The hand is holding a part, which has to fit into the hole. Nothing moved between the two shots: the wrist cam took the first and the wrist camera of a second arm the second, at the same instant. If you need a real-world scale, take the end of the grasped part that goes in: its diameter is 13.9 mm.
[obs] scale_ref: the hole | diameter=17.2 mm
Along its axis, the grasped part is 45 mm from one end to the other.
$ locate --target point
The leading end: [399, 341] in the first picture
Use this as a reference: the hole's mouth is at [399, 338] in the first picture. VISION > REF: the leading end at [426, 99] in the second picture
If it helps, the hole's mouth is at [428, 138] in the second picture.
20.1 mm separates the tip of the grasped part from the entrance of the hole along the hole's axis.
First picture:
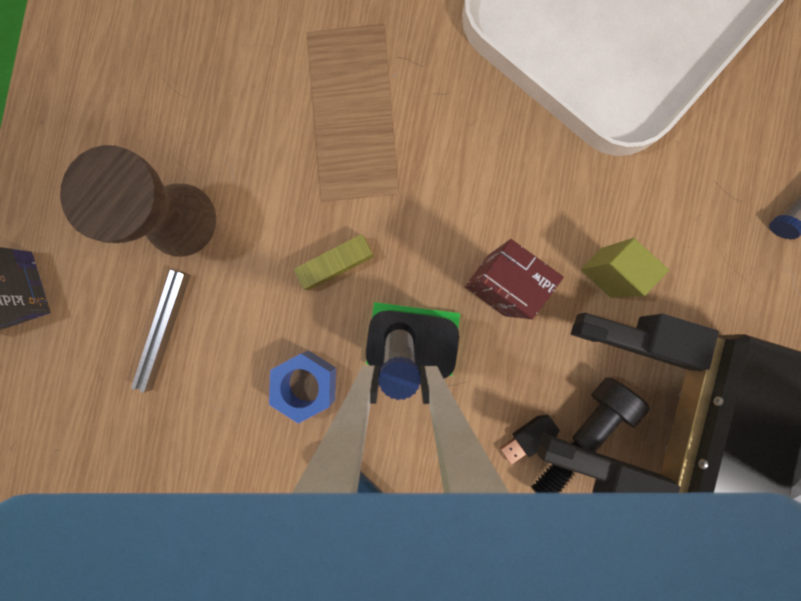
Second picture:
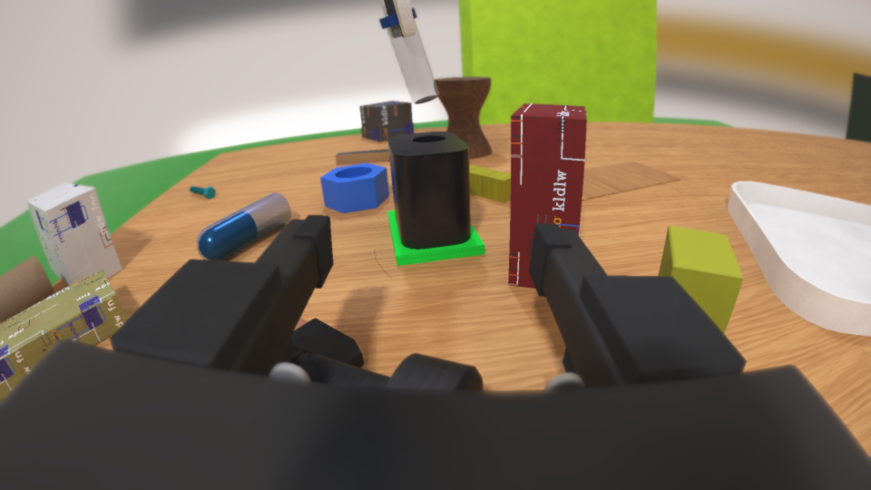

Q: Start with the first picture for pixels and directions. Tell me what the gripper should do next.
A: Swing the part's back end 2° left and 16° toward the top of the picture, pivoting on its leading end. Then slide it straight in.

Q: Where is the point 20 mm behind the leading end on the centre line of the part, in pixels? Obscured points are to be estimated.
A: [399, 356]

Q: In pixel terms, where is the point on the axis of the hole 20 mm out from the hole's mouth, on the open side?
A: [397, 341]

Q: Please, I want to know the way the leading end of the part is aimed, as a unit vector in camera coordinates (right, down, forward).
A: [0.00, -0.26, 0.97]

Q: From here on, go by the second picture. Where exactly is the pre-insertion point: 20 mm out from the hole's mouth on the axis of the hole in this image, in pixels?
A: [426, 99]

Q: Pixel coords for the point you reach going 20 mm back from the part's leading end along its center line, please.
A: [413, 62]

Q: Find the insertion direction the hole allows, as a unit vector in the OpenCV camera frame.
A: [0.05, 0.89, 0.44]

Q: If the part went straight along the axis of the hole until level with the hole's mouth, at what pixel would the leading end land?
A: [428, 138]

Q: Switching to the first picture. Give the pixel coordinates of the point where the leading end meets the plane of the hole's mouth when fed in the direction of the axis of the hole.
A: [400, 338]

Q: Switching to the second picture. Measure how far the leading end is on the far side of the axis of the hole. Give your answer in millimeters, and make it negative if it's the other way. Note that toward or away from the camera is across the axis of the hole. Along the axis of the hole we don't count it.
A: -0.8

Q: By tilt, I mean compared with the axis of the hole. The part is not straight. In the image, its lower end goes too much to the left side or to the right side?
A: right

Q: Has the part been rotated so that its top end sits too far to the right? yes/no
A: no
